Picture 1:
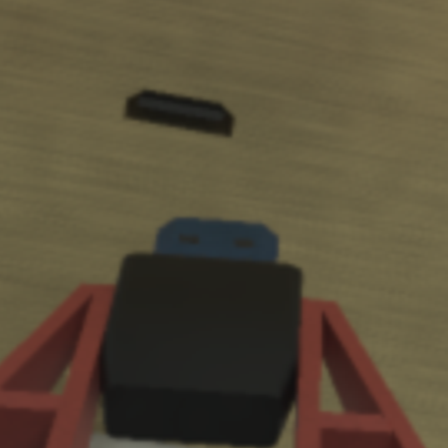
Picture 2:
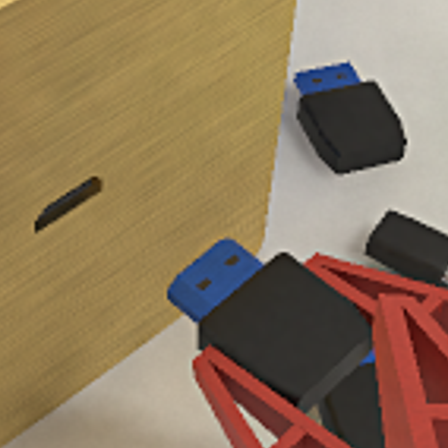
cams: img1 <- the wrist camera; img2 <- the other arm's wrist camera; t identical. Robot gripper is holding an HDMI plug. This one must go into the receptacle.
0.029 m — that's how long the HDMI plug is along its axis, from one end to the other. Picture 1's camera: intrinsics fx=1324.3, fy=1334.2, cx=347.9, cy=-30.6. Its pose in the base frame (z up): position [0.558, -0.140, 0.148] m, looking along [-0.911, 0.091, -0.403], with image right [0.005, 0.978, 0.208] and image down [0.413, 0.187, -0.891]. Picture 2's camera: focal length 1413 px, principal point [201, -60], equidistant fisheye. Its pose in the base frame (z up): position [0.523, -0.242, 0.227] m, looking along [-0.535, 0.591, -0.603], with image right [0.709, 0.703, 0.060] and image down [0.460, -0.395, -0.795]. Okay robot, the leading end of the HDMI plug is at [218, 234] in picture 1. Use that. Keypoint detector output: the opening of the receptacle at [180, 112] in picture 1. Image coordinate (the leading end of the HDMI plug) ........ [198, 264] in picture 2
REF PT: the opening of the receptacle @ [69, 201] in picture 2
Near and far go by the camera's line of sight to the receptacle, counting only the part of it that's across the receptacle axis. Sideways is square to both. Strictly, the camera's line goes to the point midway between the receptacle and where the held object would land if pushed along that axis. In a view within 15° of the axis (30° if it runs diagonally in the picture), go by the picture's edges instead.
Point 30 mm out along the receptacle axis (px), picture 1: [150, 253]
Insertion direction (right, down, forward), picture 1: [-0.01, -0.41, 0.91]
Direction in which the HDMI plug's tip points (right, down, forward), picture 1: [0.00, -0.43, 0.90]
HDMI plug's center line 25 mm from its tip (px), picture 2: [317, 360]
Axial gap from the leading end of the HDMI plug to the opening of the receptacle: 22.1 mm
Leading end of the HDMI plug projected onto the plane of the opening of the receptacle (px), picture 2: [102, 187]
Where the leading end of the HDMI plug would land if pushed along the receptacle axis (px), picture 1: [233, 133]

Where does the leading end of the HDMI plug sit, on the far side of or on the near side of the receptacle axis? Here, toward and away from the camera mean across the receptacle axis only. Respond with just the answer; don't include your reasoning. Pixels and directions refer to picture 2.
Far side

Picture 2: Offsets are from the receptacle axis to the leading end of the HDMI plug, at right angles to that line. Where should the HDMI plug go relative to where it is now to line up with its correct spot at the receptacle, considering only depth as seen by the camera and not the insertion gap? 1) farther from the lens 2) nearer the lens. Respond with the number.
2

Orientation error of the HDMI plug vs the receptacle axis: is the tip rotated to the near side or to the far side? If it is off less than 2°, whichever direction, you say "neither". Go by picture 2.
neither

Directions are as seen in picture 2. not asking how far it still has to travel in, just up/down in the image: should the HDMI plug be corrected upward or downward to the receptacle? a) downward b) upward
a

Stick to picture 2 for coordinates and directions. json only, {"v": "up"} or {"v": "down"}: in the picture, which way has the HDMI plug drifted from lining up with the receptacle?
{"v": "up"}

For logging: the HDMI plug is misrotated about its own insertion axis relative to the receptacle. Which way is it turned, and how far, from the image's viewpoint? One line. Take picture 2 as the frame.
counterclockwise 6.8 degrees

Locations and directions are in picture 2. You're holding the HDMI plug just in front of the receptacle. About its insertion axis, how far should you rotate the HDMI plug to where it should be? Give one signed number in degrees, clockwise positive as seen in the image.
+6.8°

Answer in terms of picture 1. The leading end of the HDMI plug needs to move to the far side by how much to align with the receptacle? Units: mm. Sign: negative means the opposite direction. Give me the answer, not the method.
-1.8
